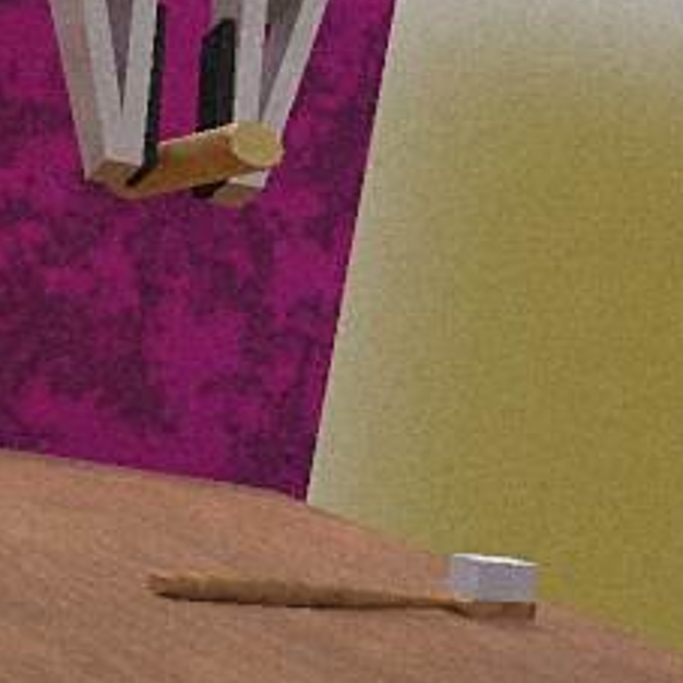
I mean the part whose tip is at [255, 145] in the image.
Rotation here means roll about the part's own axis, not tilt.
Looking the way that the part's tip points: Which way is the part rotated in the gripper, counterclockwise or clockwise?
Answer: counterclockwise
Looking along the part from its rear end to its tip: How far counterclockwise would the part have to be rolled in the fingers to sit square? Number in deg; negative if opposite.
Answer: -11.8
